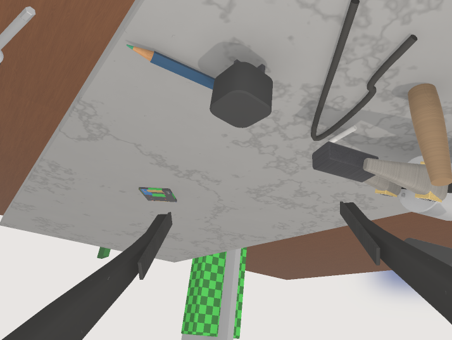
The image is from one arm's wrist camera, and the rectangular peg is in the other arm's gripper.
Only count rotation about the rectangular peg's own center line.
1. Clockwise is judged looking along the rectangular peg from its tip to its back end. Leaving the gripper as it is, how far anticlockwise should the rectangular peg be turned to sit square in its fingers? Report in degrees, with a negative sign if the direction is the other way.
-24

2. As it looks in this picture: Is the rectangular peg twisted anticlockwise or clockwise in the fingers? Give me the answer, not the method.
anticlockwise
